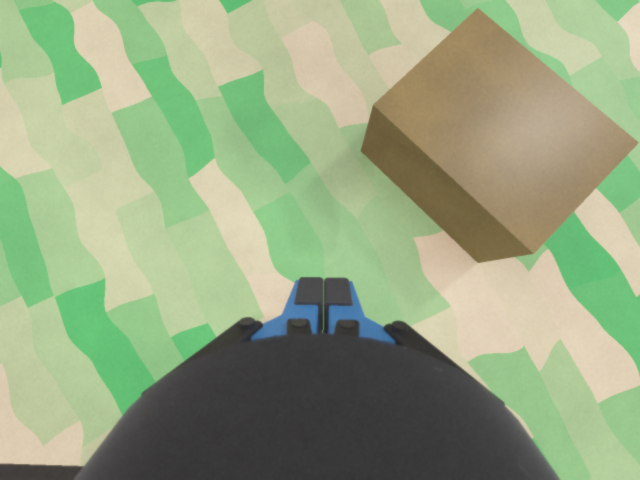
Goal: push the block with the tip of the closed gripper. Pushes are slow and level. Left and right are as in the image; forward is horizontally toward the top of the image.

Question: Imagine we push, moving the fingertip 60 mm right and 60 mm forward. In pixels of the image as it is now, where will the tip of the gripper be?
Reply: [460, 161]

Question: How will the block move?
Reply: It slides along with almost no turn.

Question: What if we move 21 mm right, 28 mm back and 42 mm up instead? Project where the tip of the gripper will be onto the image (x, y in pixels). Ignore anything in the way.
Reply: [399, 413]

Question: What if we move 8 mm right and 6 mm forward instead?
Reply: [343, 287]
